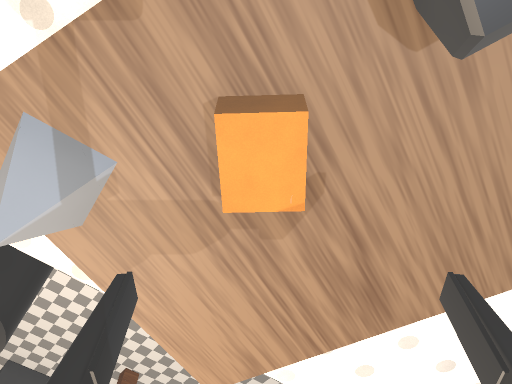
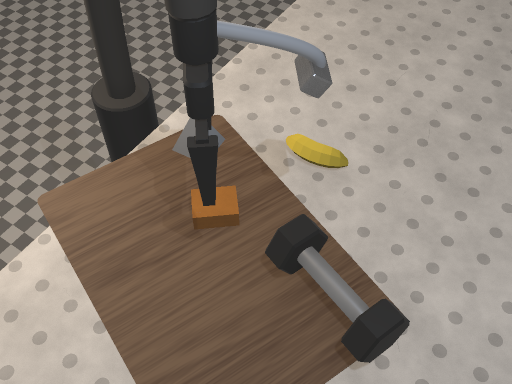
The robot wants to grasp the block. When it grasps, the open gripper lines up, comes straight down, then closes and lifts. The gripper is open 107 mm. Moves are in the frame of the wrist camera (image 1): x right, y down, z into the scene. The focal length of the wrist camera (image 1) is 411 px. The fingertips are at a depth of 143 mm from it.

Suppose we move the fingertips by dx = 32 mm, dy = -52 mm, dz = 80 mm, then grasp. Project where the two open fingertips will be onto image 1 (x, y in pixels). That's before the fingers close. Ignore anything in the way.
[237, 155] and [434, 155]

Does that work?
No.
